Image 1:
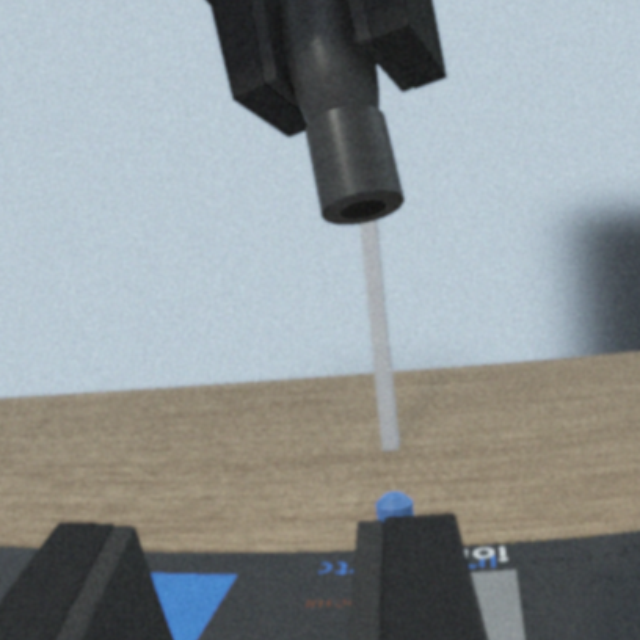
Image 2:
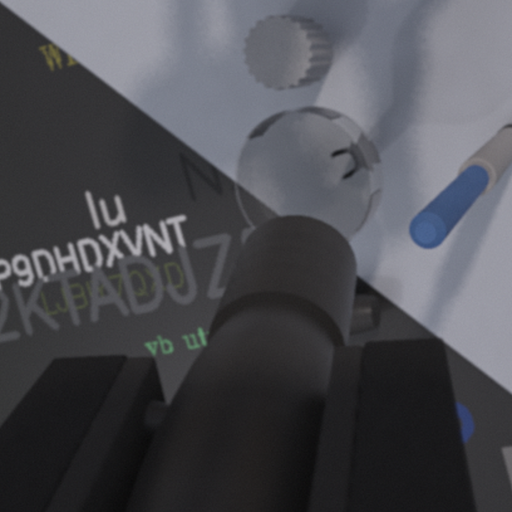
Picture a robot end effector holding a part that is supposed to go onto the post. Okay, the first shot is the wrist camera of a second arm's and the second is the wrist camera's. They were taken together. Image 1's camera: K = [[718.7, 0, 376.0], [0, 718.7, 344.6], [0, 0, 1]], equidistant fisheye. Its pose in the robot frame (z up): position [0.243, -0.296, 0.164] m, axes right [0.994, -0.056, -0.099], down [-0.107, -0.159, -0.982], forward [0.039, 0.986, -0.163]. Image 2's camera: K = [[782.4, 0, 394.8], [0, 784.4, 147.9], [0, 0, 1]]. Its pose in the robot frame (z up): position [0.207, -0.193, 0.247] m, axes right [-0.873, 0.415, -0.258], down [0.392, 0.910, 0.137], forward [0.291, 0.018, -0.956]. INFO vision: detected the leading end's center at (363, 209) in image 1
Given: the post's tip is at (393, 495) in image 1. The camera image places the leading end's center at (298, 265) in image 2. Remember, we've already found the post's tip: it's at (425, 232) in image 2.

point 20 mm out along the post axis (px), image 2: (396, 264)
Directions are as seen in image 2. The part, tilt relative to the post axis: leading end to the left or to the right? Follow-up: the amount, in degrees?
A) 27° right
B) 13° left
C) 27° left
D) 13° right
B
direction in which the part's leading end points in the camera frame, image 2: [0.03, -0.40, 0.92]
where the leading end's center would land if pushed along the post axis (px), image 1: (394, 515)
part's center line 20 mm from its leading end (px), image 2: (267, 385)
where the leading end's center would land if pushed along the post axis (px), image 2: (407, 184)
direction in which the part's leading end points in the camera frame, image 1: [0.20, 0.97, -0.17]
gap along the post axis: 50.5 mm
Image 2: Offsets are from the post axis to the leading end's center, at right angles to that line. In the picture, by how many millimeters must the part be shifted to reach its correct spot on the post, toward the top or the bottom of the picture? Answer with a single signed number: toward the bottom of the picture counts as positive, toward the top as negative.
+8.4 mm
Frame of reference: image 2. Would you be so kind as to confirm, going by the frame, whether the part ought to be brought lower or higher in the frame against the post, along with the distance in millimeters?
Lower, 8.4 mm
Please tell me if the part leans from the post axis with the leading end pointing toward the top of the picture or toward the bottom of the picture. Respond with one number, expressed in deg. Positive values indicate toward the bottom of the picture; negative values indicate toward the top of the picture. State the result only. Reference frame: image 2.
-15
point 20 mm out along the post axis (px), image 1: (382, 388)
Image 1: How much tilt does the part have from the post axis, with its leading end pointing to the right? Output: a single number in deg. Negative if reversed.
6
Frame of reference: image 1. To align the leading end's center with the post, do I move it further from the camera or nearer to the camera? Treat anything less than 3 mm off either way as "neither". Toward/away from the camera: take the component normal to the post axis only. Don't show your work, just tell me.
further
